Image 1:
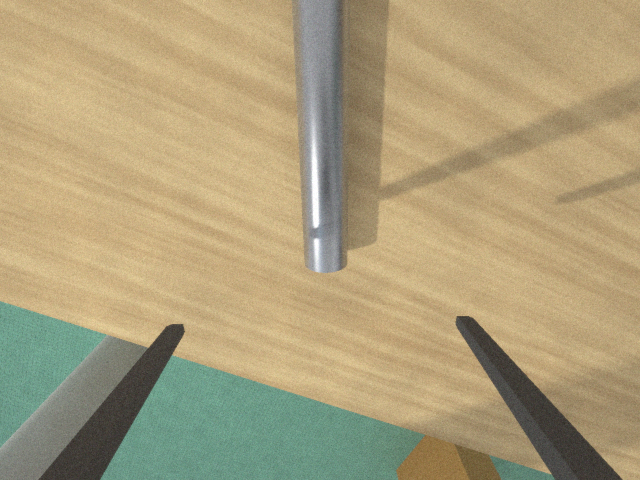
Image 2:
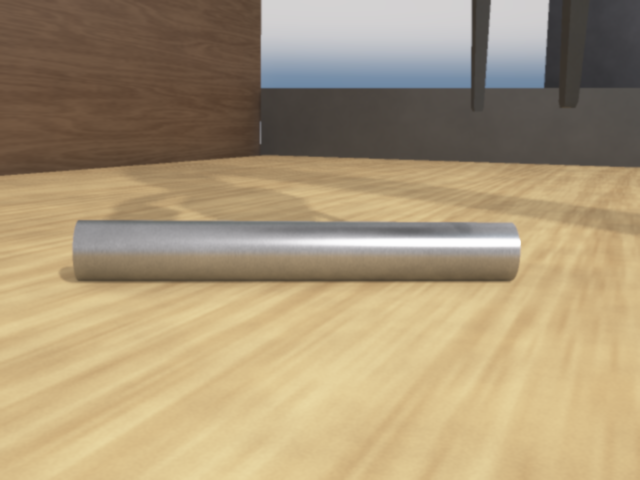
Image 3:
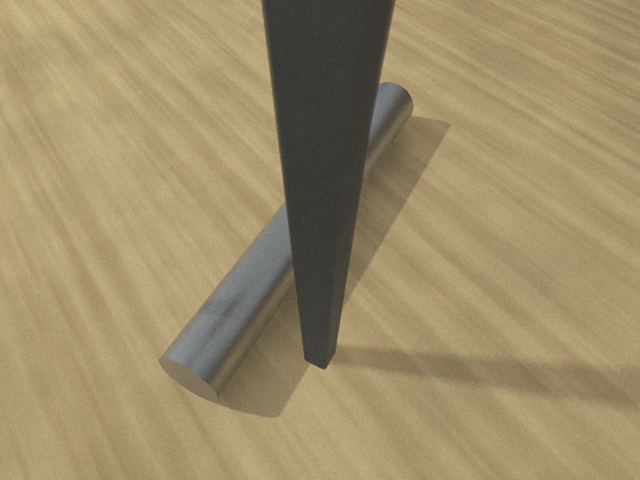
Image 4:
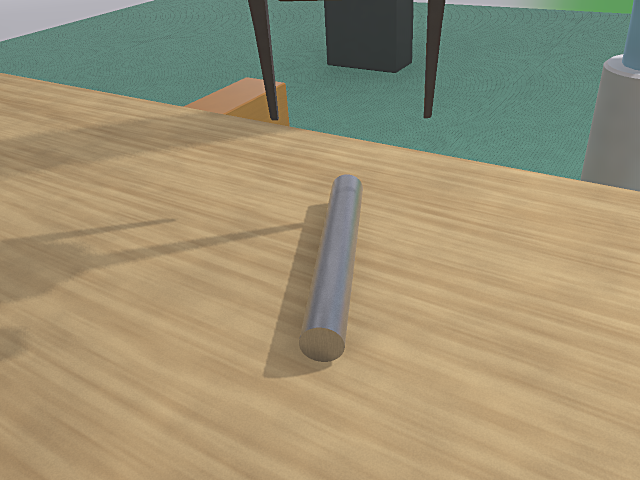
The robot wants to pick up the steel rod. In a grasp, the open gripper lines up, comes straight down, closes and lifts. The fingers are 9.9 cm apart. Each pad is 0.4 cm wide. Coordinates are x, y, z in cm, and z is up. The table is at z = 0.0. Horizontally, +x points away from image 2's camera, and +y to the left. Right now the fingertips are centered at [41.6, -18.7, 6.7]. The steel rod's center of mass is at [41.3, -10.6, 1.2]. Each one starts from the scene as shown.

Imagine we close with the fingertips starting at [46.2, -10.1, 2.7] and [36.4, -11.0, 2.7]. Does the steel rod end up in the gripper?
No.

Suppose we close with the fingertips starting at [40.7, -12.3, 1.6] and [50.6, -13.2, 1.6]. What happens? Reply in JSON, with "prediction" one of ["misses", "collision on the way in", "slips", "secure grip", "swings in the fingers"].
{"prediction": "collision on the way in"}

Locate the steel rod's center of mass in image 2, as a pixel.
[299, 251]

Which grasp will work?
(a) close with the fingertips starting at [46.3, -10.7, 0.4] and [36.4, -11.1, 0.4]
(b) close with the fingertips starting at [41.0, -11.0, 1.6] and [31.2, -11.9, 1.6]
(a)

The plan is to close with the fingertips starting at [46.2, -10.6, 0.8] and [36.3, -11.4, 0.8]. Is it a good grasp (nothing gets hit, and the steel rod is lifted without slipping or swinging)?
Yes
